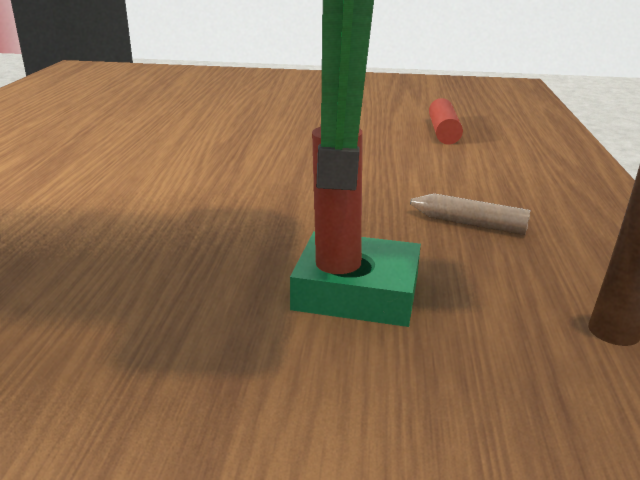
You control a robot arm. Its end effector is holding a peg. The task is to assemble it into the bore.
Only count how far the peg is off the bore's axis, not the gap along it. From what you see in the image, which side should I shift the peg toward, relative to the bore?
The right

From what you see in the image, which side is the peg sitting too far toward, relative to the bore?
The left

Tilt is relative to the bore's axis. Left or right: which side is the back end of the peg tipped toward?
Left
